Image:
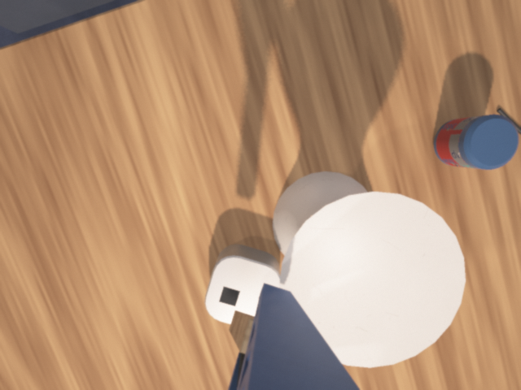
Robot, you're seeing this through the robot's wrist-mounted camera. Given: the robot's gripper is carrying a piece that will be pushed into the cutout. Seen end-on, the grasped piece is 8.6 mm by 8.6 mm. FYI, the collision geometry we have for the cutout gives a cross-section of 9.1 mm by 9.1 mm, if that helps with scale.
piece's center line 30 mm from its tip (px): [247, 328]
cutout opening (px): [229, 296]
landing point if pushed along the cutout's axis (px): [244, 296]
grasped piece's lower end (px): [241, 322]
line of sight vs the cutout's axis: 26°
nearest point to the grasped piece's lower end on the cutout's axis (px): [223, 322]
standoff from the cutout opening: 25.9 mm
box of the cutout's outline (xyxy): [218, 286, 240, 306]
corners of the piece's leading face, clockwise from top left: [234, 309], [253, 315], [247, 335], [228, 329]
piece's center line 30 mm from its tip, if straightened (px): [235, 367]
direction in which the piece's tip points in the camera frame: [-0.14, 0.29, 0.95]

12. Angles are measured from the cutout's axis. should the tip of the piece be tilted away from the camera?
no

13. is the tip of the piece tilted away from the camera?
yes

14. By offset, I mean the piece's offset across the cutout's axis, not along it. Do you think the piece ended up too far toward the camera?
Yes

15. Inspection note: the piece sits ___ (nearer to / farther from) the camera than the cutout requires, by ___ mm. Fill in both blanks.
Nearer to, 1.4 mm

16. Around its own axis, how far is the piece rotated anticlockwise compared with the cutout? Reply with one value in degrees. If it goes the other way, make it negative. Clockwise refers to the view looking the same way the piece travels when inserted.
-2
